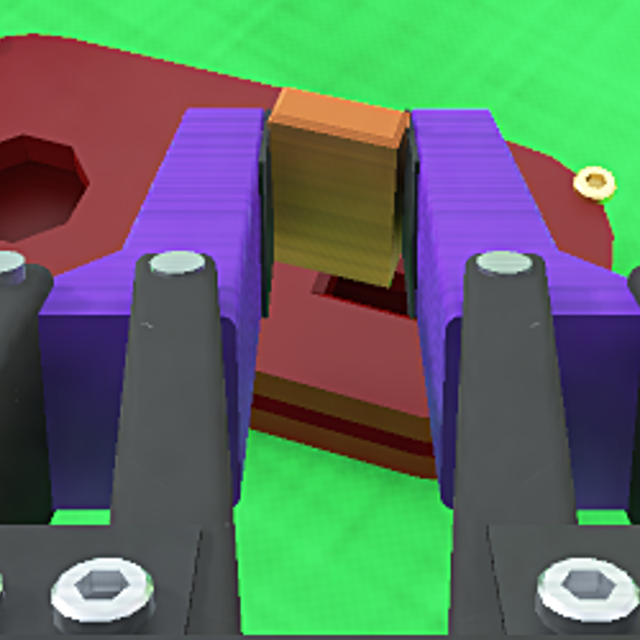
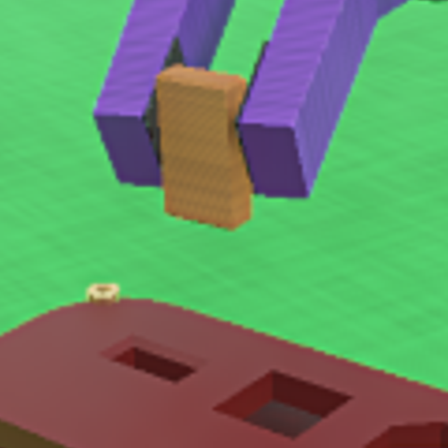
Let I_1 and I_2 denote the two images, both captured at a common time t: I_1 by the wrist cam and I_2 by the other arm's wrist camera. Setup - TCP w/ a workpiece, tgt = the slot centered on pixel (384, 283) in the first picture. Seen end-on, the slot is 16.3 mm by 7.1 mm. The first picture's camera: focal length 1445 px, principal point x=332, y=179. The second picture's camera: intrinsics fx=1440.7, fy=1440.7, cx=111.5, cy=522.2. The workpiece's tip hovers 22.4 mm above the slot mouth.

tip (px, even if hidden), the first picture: x=337, y=260
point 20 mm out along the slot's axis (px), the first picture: x=387, y=193
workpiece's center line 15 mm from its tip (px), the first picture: x=338, y=179
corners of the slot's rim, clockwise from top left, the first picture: x=338, y=250, x=445, y=278, x=432, y=316, x=323, y=287
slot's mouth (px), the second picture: x=153, y=358
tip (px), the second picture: x=208, y=219
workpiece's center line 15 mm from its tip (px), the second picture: x=203, y=138
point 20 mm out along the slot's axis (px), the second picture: x=147, y=256
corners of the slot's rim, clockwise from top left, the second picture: x=107, y=353, x=132, y=339, x=200, y=362, x=175, y=377
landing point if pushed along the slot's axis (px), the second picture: x=212, y=331
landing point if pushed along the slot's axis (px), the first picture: x=338, y=359
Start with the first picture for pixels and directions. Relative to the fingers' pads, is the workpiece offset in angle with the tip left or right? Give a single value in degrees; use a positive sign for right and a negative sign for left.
0
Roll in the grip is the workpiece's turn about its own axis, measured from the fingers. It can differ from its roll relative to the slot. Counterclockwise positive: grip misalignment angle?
-17°
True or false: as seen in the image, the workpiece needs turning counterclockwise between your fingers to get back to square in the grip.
True
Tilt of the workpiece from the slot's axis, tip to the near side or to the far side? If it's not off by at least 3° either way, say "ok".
ok
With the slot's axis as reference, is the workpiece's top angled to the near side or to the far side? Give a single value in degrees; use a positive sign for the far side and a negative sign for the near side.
2
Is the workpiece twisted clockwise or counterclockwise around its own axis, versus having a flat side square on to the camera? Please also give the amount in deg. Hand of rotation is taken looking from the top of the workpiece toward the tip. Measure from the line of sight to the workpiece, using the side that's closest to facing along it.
16° clockwise
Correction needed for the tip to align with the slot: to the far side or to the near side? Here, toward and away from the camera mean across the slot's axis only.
far side
